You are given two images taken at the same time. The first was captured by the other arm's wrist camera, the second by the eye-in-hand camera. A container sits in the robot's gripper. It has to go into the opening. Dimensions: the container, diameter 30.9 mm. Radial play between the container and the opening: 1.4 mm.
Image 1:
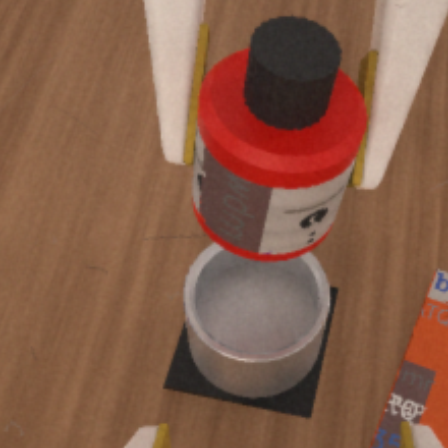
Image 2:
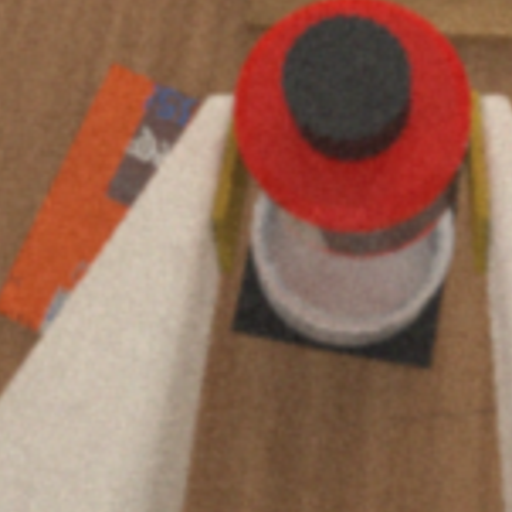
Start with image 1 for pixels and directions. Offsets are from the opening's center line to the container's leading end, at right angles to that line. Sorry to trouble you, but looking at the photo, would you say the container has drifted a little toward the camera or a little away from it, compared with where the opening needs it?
toward
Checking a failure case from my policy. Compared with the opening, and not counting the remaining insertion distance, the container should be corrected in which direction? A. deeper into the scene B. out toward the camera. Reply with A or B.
A
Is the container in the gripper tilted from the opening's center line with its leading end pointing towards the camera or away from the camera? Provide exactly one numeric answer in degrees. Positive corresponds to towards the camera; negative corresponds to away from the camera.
+2.1
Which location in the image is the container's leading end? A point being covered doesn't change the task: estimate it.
[263, 205]
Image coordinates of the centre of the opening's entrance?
[257, 292]
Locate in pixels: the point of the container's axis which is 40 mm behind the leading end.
[291, 70]
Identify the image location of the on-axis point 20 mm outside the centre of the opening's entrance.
[258, 254]
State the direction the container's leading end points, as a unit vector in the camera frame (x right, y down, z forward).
[-0.17, 0.54, 0.83]
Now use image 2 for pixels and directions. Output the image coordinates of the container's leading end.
[361, 161]
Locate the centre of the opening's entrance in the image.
[353, 231]
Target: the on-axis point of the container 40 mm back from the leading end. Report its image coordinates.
[348, 88]
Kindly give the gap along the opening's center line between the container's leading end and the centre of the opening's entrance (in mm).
45.0 mm
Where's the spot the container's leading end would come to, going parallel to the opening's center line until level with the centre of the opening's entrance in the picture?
[349, 221]
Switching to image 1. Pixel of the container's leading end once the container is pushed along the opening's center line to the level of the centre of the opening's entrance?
[259, 299]
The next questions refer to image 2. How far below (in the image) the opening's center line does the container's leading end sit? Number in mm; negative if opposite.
-2.1
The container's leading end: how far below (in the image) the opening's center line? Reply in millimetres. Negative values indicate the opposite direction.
-2.1
